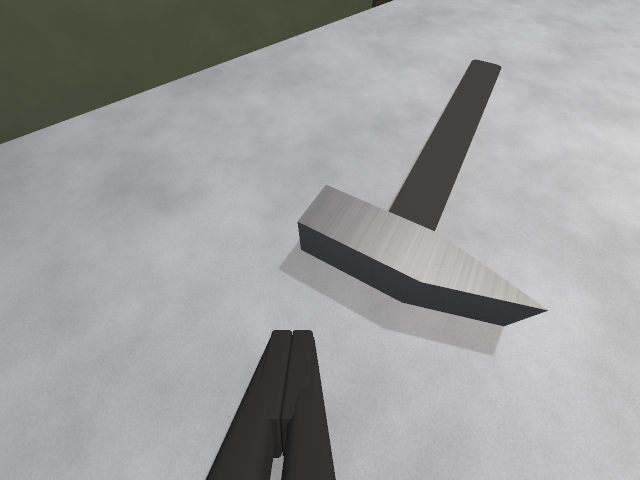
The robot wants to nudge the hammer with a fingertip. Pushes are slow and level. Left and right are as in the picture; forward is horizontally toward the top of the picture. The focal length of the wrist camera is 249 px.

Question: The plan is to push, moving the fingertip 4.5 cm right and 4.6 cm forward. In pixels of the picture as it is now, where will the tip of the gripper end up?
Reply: [388, 246]

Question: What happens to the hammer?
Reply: It slides along with almost no turn.
